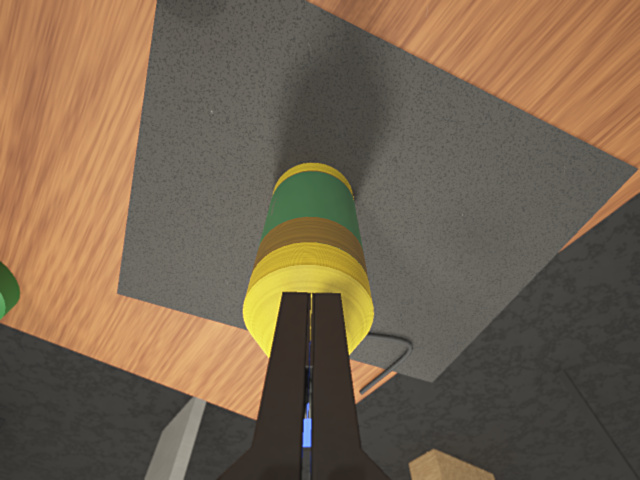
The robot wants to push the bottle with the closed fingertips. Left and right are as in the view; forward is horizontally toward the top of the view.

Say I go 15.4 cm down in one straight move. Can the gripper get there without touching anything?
No.
